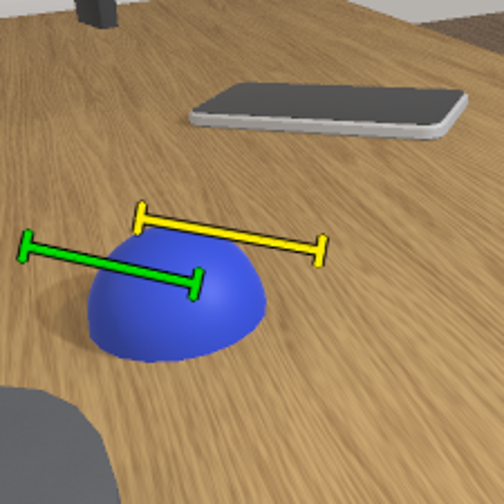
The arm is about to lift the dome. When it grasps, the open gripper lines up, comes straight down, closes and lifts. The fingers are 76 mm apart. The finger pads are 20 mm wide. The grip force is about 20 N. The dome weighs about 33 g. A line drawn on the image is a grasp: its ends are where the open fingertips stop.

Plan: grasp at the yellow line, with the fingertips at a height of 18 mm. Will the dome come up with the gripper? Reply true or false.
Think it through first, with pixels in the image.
Open fingertips: (139, 218) and (320, 251)
Way in: clear.
The fingers overlap it by 6 mm from their tips.
They meet a corner or a slope.
That's too steep for friction to hold.
Answer: false
